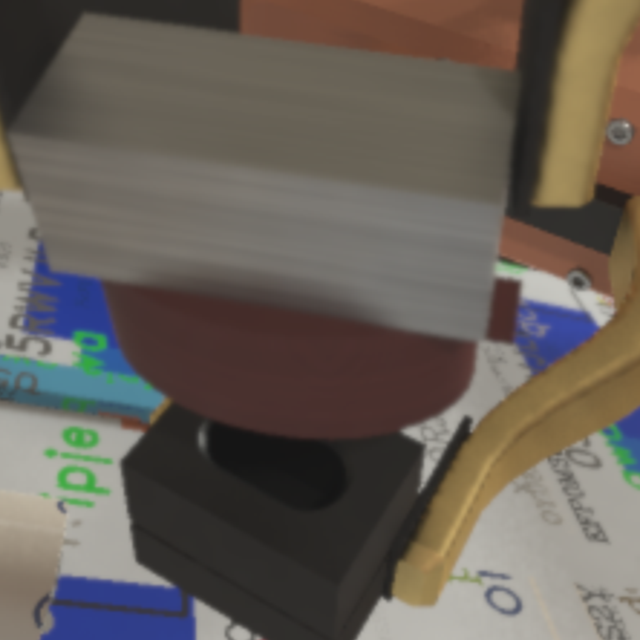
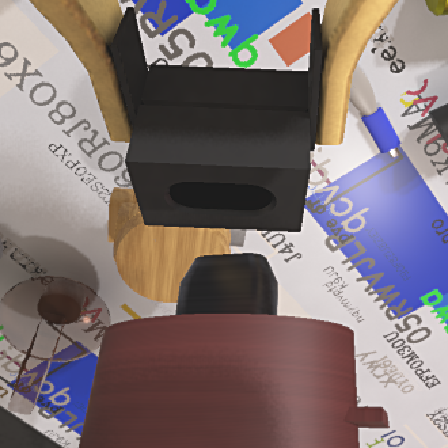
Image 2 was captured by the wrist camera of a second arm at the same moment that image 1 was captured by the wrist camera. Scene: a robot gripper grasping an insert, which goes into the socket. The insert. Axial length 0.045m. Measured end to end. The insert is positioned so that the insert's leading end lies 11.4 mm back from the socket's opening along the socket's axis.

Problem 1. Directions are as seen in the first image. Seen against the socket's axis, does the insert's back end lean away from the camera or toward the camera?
toward
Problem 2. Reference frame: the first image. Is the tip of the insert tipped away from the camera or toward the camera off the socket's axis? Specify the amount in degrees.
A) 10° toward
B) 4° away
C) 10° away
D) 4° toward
B
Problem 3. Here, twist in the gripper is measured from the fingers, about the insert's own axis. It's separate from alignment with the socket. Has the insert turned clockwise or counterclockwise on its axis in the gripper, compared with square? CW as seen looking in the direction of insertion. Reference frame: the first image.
clockwise
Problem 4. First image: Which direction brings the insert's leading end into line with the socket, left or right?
left
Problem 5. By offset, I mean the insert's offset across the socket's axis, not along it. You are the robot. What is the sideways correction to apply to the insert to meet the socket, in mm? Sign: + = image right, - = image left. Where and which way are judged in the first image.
-2.6 mm
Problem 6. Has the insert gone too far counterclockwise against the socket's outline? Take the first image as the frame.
Yes
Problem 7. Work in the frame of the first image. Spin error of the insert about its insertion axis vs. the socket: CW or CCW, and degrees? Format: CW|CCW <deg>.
CCW 18
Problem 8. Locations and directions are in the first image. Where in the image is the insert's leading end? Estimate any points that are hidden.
(298, 401)
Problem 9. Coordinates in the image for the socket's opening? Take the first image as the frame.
(275, 453)
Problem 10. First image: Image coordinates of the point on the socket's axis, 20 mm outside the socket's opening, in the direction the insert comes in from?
(274, 344)
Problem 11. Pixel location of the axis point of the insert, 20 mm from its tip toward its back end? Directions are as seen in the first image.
(288, 290)
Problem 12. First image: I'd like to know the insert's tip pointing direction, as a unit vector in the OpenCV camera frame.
[-0.01, 0.72, 0.69]
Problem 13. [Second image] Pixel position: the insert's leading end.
(230, 259)
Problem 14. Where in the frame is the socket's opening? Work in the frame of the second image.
(220, 199)
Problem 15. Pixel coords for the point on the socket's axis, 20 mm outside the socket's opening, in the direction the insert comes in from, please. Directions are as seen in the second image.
(207, 313)
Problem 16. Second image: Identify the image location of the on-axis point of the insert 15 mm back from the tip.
(221, 360)
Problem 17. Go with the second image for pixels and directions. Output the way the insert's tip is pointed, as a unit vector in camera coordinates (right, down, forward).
[0.05, -0.81, 0.58]
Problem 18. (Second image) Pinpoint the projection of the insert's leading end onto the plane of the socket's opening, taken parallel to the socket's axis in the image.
(235, 199)
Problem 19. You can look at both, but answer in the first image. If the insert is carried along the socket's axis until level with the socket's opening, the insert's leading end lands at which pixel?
(297, 460)
